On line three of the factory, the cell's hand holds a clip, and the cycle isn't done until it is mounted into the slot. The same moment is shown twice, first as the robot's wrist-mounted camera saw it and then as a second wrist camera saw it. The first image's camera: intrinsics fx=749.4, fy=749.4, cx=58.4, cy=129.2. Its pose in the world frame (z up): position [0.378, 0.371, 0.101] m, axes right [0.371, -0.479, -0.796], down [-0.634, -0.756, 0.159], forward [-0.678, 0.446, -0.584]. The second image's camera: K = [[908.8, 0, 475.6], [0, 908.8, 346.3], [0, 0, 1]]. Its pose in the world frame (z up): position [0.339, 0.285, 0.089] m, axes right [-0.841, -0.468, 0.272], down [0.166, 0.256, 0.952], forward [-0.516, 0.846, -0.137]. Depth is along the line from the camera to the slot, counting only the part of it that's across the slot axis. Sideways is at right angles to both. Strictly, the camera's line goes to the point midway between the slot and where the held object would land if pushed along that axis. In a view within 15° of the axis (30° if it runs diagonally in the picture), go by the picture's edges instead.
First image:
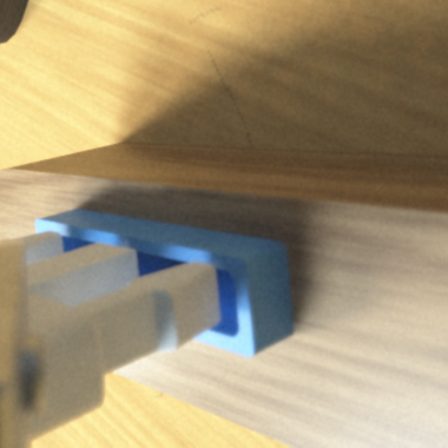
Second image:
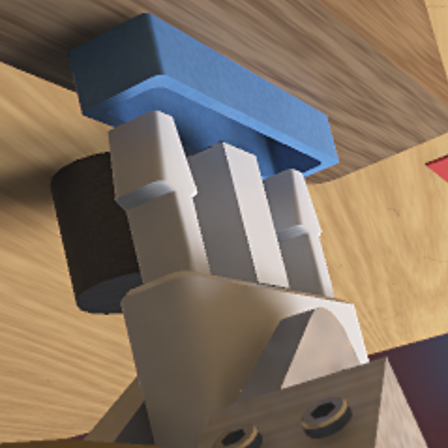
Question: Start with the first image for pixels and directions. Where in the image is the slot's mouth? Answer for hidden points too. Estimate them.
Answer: [127, 277]
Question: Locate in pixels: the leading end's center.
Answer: [122, 271]
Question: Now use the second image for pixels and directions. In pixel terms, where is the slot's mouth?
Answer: [229, 141]
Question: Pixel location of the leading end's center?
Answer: [216, 155]
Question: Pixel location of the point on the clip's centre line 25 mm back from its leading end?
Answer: [261, 333]
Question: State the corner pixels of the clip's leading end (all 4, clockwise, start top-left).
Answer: [104, 132], [154, 109], [303, 173], [263, 190]
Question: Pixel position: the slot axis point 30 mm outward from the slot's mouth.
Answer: [283, 353]
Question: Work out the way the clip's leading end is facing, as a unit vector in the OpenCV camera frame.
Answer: [-0.27, -0.95, 0.14]
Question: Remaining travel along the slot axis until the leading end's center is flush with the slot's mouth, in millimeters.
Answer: 1.8 mm
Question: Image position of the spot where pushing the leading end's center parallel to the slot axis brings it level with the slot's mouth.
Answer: [213, 143]
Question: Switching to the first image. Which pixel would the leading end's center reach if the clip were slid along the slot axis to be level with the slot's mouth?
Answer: [132, 267]
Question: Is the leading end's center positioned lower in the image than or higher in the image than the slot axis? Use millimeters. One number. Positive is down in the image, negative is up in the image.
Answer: -1.0
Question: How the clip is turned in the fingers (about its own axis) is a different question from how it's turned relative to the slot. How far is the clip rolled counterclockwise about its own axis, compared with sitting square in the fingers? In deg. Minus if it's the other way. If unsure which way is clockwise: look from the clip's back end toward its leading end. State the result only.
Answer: 10
